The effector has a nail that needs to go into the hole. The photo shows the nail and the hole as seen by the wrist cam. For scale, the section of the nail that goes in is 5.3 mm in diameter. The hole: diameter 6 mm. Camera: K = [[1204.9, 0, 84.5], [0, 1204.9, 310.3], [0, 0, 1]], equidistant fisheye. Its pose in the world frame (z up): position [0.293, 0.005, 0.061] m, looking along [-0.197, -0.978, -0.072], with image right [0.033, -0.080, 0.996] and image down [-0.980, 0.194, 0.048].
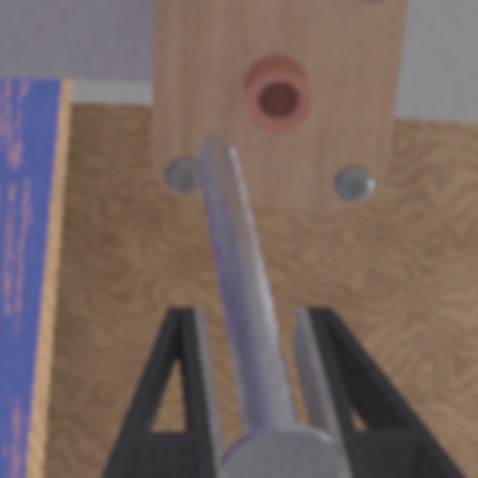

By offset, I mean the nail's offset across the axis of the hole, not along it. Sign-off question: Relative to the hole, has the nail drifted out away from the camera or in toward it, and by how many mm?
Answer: In toward the camera, 1.4 mm

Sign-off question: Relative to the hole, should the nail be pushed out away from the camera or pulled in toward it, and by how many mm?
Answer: Out away from the camera, 1.4 mm

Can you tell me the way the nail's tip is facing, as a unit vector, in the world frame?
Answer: [0.37, -0.92, -0.09]

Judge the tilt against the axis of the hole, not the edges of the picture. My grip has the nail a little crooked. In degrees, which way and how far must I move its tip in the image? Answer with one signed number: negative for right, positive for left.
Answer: -5°

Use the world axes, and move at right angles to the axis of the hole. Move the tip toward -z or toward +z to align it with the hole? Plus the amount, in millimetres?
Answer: 10.3 mm +z

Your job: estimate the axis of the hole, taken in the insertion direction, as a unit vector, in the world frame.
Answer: [0.38, -0.92, 0.00]

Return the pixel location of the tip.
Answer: (210, 132)

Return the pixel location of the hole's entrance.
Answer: (278, 102)

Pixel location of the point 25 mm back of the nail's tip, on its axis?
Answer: (229, 218)

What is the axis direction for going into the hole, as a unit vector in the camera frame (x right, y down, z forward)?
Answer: [0.09, -0.55, 0.83]

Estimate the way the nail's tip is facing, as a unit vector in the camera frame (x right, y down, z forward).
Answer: [0.00, -0.55, 0.84]

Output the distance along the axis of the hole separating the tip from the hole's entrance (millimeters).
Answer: 12.0

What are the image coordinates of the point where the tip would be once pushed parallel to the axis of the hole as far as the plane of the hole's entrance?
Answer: (210, 98)
